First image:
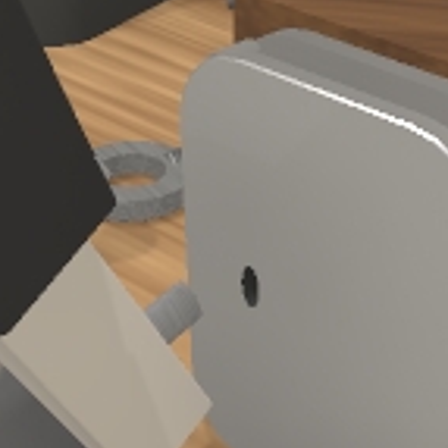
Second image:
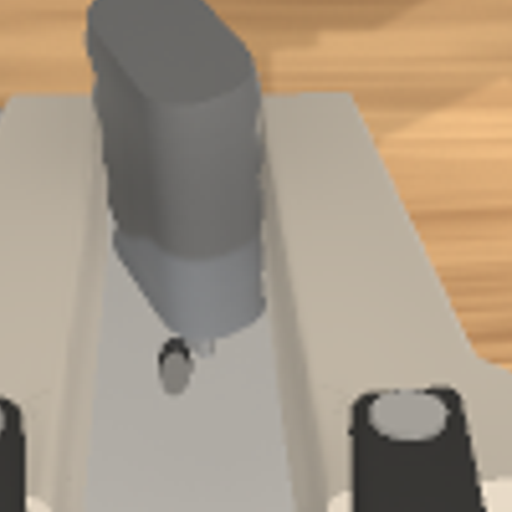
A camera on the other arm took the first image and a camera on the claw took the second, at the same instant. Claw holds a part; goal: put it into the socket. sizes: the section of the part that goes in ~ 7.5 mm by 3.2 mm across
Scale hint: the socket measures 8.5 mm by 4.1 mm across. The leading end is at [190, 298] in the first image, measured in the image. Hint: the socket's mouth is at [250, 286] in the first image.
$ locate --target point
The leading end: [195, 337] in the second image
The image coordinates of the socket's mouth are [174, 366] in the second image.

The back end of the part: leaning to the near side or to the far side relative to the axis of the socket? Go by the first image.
far side
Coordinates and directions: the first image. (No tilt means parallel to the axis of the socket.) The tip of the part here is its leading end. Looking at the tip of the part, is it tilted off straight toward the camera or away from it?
Toward
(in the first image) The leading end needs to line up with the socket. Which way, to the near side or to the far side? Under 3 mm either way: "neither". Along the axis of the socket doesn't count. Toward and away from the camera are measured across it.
neither
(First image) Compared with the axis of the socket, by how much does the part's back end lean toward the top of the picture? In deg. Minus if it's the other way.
-9
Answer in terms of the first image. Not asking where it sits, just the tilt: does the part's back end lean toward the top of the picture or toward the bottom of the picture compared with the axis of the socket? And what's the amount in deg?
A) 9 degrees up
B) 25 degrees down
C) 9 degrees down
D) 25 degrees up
C
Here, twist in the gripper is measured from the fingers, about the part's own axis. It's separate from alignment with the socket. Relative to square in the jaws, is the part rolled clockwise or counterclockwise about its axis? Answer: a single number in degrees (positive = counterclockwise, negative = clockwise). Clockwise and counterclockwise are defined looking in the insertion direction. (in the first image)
+27
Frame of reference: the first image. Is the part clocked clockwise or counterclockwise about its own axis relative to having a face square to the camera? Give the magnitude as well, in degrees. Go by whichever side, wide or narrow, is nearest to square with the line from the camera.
Unclear from this view: probably between 28 degrees clockwise and 0 degrees. A closer look or another angle would help.
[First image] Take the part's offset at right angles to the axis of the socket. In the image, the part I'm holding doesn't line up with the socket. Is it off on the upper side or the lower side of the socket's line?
upper
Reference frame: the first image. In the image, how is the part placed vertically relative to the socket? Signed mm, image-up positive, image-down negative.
+3 mm
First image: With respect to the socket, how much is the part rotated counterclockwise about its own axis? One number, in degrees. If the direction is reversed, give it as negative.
+28
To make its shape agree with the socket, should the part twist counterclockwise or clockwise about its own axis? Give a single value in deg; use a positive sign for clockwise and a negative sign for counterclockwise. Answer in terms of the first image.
+28
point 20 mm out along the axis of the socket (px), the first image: [166, 336]
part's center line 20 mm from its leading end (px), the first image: [107, 368]
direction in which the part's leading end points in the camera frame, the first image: [0.60, -0.55, 0.58]
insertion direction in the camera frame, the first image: [0.65, -0.41, 0.64]
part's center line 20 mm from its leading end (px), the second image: [184, 221]
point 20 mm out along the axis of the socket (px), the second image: [172, 284]
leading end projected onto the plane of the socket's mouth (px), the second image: [195, 382]
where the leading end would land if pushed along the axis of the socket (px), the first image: [239, 270]
